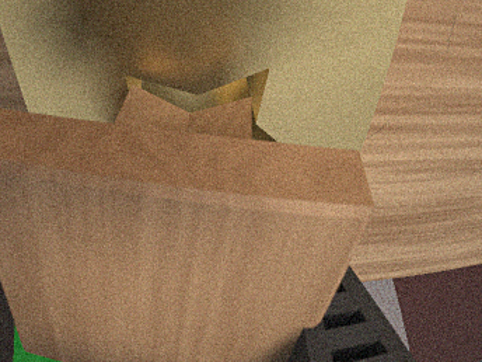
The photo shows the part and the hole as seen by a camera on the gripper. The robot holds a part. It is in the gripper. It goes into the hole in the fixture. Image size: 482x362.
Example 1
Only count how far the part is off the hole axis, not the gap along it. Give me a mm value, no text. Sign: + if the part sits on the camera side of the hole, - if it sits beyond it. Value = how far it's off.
3.1
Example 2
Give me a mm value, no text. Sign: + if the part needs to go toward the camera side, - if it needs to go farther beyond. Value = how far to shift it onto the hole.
-3.1
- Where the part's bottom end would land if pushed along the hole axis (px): (186, 130)
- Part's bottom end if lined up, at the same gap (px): (199, 161)
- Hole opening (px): (198, 139)
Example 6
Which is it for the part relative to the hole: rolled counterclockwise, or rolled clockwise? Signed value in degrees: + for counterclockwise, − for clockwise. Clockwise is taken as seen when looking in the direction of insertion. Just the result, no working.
-4
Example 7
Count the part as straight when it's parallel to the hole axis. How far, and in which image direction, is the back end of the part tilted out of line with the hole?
9° to the left
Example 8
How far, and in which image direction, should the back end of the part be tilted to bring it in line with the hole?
9° to the right
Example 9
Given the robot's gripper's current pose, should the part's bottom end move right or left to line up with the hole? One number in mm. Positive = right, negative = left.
2.4
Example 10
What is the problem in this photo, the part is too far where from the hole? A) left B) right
A
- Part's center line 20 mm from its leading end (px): (172, 222)
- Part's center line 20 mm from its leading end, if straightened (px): (190, 238)
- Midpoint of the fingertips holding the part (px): (138, 203)
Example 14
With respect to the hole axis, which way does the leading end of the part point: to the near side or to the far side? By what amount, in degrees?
13° to the far side
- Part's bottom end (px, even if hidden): (187, 153)
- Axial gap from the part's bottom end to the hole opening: 6.3 mm
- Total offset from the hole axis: 3.9 mm
